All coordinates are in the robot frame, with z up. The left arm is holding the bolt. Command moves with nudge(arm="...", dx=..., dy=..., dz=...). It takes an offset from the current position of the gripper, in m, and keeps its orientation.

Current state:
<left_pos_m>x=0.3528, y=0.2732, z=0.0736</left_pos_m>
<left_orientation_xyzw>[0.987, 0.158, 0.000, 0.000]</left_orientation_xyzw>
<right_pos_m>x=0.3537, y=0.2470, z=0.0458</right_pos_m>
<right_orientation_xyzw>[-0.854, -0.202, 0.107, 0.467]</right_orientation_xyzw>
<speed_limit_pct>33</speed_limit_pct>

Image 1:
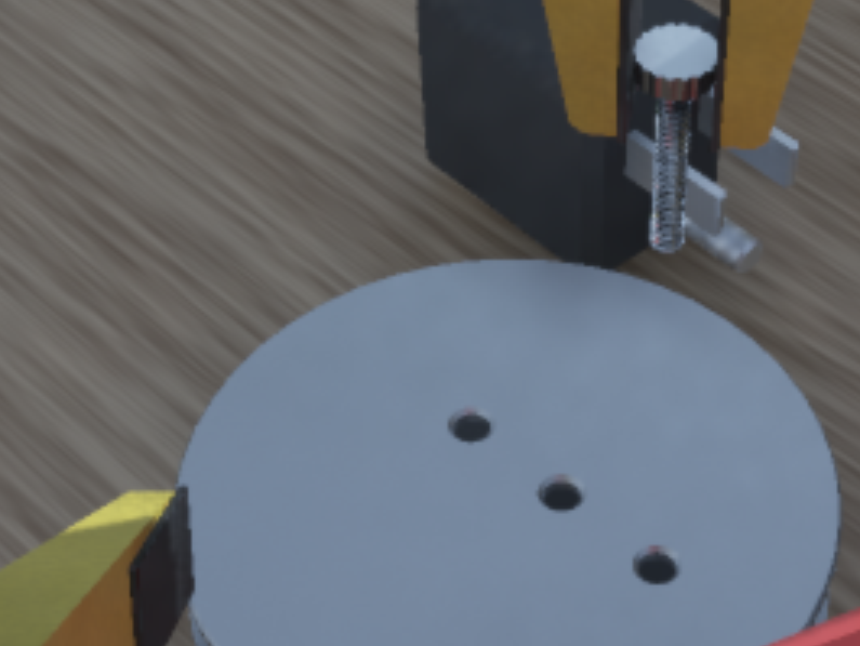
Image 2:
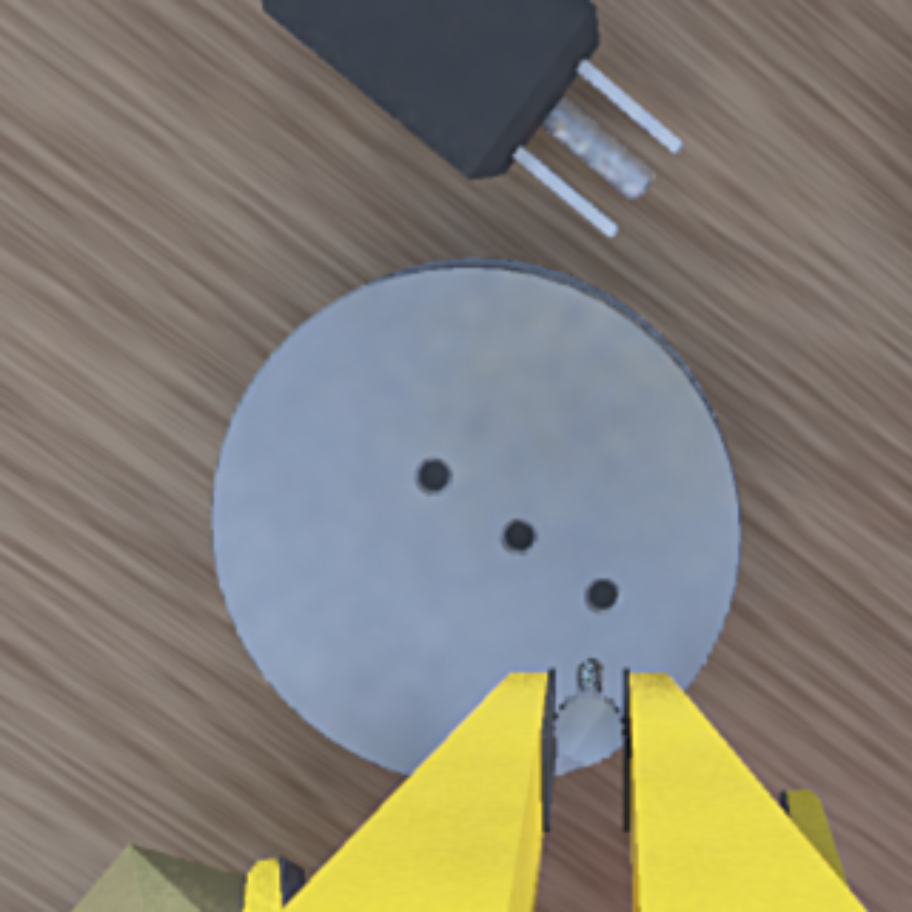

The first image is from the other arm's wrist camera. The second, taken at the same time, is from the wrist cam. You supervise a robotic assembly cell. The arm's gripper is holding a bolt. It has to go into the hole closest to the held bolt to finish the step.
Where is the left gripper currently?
x=0.3528, y=0.2732, z=0.0736

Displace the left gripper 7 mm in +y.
nudge(arm="left", dx=0.0000, dy=0.0070, dz=0.0000)
